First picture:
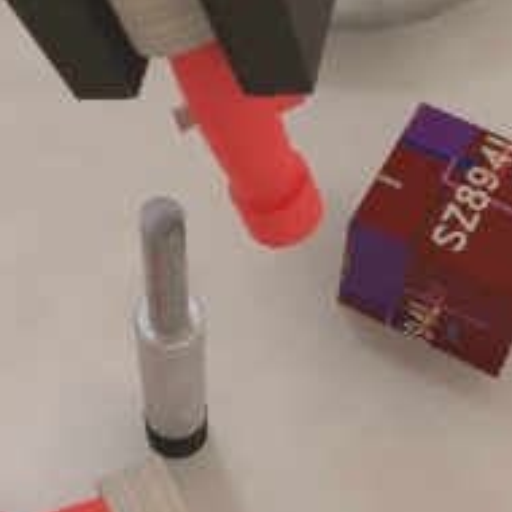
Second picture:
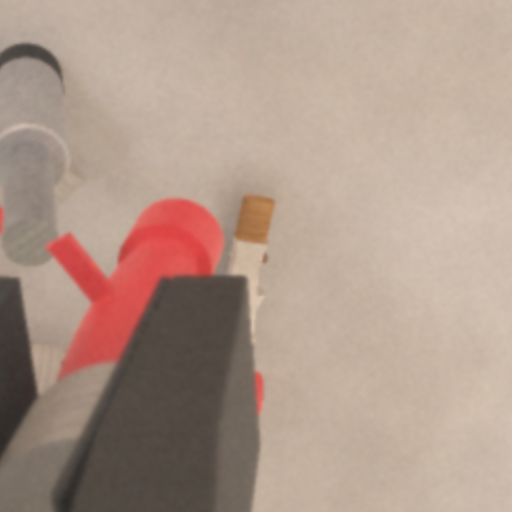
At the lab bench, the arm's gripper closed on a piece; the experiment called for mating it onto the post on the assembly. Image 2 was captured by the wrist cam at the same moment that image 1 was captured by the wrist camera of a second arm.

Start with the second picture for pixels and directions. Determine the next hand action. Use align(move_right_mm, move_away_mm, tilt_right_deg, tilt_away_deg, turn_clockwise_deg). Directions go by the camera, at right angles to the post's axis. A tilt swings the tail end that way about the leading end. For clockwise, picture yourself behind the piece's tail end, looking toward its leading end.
align(-19.4, 0.2, 18, 0, 0)
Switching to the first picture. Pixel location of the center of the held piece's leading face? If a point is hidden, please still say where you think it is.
(284, 214)
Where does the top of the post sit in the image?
(161, 216)
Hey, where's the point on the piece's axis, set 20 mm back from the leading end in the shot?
(247, 136)
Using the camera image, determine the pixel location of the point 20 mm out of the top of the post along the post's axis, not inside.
(156, 144)
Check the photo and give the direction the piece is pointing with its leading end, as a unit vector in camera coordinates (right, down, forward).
[0.32, 0.51, 0.80]
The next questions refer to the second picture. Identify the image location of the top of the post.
(30, 242)
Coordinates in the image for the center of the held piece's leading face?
(179, 237)
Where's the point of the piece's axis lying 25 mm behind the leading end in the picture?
(136, 323)
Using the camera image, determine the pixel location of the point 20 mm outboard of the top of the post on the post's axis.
(31, 305)
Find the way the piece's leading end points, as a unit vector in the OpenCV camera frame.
[-0.04, -0.40, 0.91]
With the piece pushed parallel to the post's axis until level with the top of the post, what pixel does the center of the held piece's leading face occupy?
(174, 221)
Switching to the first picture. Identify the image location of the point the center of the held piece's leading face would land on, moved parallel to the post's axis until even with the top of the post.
(283, 235)
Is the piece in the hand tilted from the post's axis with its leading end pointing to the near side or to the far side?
Near side
